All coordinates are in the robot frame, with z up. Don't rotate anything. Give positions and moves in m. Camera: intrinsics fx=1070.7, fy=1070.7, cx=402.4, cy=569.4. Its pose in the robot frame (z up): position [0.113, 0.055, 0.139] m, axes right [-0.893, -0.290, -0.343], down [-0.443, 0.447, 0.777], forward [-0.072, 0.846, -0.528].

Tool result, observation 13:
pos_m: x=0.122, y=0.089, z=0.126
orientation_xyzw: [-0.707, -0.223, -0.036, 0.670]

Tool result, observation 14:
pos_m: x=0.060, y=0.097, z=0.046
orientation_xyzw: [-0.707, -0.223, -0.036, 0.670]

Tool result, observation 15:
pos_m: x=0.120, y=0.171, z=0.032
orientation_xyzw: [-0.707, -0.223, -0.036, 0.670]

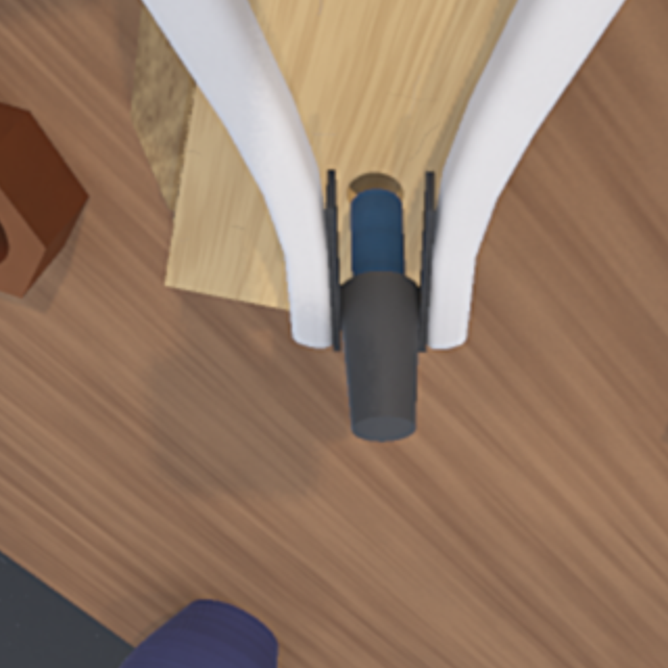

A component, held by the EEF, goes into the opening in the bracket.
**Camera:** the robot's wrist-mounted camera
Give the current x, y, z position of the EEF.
x=0.120, y=0.171, z=0.032
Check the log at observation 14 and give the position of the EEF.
x=0.060, y=0.097, z=0.046
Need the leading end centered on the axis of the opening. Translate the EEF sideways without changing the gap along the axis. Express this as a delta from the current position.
x=-0.001, y=0.003, z=0.000
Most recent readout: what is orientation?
[-0.707, -0.223, -0.036, 0.670]
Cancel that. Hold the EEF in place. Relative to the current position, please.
x=0.000, y=0.000, z=0.000
